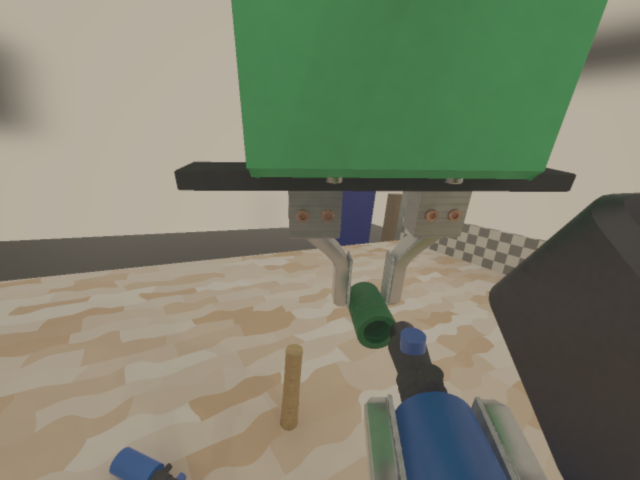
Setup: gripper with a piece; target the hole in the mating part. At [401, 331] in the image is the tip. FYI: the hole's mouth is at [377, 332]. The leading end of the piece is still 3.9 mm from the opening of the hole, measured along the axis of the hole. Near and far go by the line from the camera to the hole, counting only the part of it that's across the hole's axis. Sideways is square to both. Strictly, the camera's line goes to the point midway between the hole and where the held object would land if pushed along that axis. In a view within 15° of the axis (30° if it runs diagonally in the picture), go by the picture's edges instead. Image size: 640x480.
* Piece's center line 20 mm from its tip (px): [419, 382]
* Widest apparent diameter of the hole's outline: 28 px
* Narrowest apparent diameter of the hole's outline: 22 px
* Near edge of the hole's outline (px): [372, 322]
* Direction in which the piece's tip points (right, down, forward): [0.07, -0.33, 0.94]
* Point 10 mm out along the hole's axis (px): [386, 354]
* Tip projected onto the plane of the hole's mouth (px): [397, 323]
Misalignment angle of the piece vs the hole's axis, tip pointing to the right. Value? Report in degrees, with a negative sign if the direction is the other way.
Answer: 7.1
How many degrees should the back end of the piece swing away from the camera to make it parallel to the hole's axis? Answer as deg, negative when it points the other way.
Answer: 3.9
